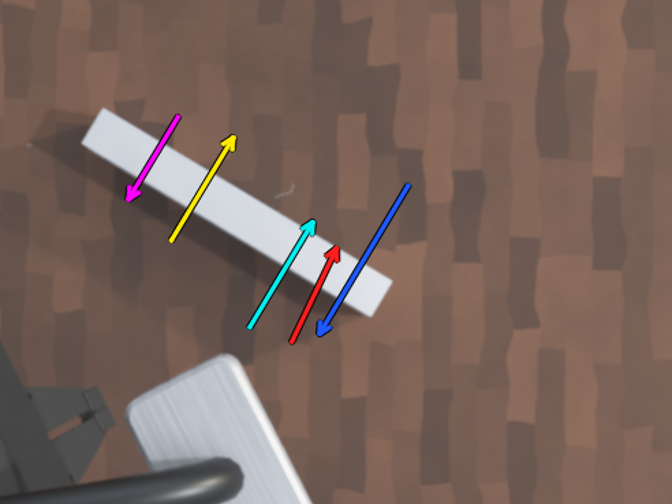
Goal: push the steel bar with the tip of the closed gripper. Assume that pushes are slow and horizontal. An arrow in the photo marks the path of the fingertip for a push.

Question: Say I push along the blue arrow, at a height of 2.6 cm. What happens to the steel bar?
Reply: It slides, and turns clockwise by about 25° (seen from above).

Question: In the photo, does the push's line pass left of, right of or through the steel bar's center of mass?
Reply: Right of it

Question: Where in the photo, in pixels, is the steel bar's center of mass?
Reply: (237, 214)

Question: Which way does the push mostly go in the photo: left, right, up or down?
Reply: down
